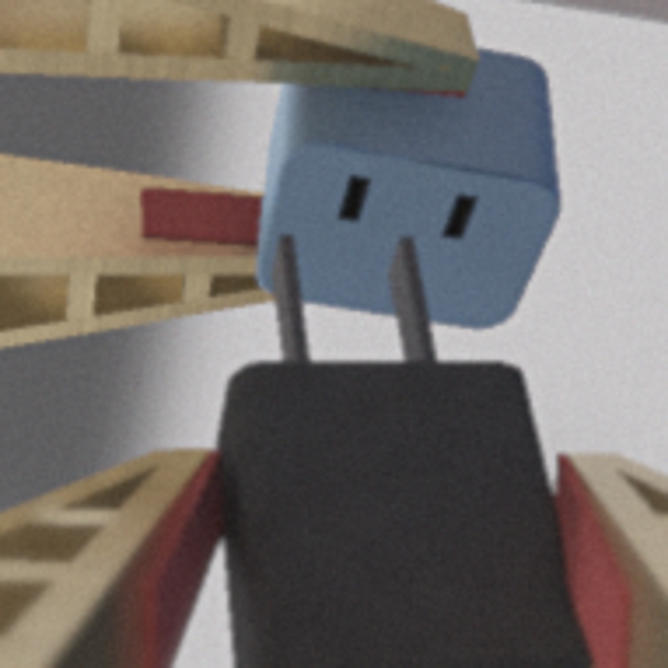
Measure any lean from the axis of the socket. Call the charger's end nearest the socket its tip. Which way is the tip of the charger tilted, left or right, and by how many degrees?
Left, 9.0 degrees
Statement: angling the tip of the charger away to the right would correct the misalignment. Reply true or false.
true
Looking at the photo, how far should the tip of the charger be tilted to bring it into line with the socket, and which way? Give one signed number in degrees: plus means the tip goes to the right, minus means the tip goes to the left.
9.0°
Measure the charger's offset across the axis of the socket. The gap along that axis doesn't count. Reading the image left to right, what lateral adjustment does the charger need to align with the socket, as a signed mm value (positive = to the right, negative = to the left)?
+7.2 mm
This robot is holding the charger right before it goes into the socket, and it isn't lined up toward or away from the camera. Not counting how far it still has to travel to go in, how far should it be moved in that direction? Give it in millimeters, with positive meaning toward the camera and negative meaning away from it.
-8.3 mm
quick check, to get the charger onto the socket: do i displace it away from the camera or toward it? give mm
away from the camera, 8.3 mm
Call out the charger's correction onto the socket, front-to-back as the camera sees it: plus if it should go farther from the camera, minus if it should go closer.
+8.3 mm
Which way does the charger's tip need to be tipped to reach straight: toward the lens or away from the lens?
Away from the lens, by 5.2°.
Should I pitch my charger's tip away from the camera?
Yes.
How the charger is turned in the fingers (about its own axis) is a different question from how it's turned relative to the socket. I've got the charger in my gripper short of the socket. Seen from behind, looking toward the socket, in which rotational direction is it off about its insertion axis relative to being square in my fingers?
Clockwise
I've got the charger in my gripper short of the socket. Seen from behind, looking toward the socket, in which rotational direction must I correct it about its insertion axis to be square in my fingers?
Counter-clockwise
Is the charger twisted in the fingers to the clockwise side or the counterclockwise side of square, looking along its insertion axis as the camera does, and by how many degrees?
the clockwise side, 11.2 degrees
